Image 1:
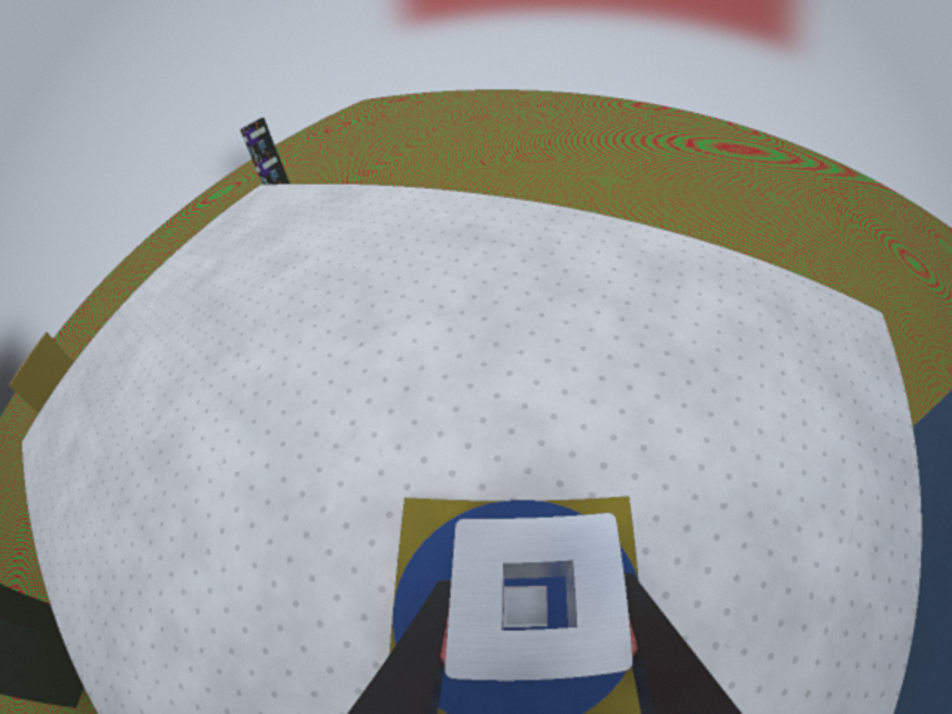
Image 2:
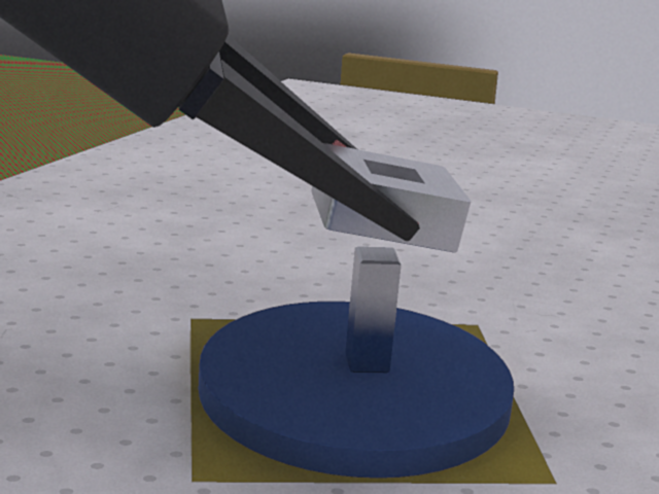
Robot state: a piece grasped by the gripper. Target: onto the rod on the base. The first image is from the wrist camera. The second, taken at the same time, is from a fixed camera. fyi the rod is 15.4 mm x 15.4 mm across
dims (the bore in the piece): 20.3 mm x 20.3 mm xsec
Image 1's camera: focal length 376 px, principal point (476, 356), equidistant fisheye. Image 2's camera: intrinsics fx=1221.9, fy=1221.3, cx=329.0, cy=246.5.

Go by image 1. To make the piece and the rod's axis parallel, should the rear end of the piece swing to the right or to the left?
Right
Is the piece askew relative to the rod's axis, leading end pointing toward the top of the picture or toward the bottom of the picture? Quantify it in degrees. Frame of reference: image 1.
9 degrees down
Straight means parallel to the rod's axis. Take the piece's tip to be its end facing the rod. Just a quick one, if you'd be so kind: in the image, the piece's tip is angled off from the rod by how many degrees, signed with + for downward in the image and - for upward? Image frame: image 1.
+9°
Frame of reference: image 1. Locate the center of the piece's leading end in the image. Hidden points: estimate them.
(535, 606)
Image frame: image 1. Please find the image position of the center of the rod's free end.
(525, 606)
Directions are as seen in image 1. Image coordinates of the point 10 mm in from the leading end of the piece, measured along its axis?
(537, 601)
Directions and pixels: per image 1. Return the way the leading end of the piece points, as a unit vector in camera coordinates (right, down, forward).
[0.09, 0.74, 0.67]
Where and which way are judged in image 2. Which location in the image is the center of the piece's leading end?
(381, 220)
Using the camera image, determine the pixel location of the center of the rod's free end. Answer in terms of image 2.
(377, 253)
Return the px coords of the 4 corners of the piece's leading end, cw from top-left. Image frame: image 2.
(310, 190), (431, 212), (458, 253), (324, 229)
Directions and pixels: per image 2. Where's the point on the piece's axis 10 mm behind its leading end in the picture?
(387, 195)
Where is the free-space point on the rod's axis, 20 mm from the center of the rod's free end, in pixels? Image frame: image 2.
(382, 203)
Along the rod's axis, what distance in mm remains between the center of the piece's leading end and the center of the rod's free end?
14 mm
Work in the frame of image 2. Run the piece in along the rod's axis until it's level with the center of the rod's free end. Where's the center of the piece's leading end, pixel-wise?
(378, 255)
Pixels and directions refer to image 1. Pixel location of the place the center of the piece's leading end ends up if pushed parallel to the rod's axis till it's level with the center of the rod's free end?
(531, 607)
